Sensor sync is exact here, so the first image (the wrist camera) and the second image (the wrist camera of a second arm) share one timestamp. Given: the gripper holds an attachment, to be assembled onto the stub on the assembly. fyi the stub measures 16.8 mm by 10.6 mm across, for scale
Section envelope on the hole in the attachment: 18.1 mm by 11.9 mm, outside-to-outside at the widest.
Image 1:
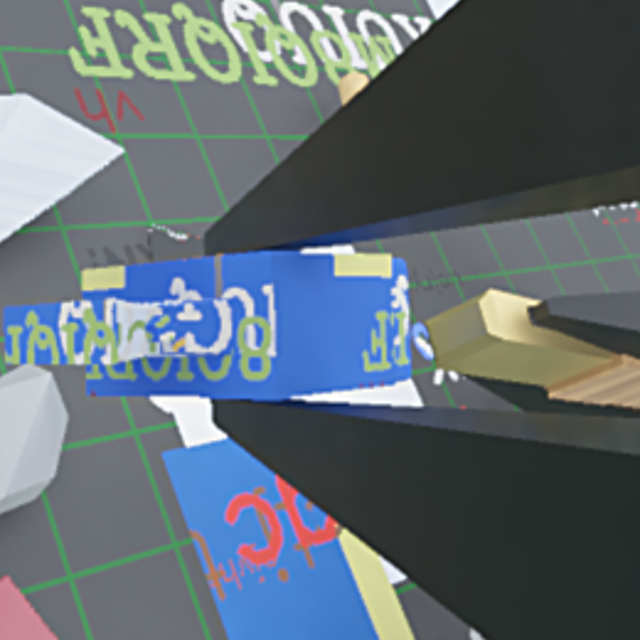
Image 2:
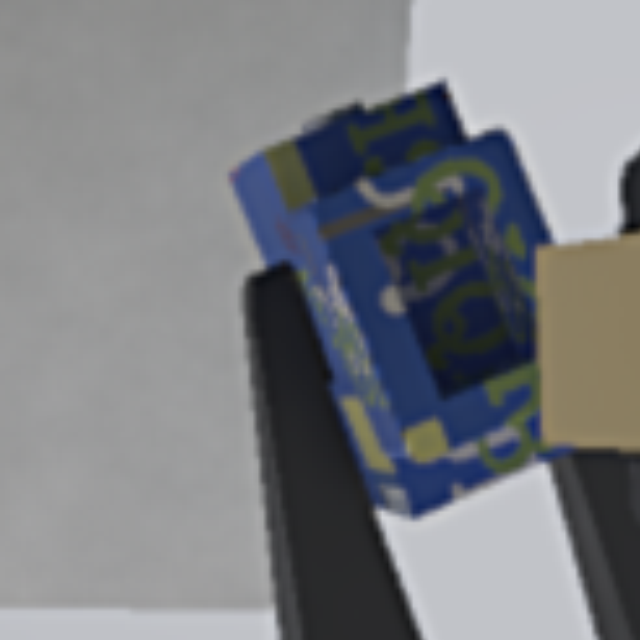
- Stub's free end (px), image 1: [457, 329]
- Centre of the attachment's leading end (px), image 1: [345, 322]
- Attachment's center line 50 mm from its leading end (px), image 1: [143, 330]
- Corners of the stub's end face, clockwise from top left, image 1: [427, 326], [479, 301], [488, 332], [436, 356]
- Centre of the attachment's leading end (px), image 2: [461, 293]
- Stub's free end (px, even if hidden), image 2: [585, 343]
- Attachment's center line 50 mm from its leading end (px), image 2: [369, 307]
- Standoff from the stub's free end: 28.1 mm
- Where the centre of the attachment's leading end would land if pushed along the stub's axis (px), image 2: [580, 281]
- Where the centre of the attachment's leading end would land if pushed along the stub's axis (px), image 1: [435, 338]
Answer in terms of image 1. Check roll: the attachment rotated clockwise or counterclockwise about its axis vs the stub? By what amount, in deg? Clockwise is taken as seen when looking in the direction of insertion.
Clockwise, 20°
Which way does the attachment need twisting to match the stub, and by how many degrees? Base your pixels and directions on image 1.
Counterclockwise, 20°
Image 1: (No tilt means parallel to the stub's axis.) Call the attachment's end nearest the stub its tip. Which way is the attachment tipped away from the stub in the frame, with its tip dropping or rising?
rising
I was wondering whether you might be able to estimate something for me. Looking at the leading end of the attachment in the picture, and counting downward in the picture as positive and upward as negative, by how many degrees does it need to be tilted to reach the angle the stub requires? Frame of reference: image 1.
+7°
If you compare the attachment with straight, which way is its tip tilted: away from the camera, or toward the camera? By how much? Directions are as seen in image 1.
Away from the camera, 5 degrees
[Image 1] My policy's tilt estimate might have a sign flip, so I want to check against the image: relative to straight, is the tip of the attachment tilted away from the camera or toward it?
The tip is tilted away from the camera.
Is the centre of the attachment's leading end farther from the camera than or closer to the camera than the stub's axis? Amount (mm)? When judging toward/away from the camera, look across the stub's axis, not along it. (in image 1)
Farther, 4.8 mm
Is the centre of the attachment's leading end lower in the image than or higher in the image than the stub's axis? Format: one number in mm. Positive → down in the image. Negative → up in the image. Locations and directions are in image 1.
2.6
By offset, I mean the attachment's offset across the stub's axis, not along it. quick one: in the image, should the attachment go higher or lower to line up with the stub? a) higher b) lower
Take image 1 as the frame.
a
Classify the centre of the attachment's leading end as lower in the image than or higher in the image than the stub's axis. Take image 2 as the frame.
Higher
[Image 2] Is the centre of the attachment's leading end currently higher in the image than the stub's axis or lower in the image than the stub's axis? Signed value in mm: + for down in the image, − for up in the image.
-5.5
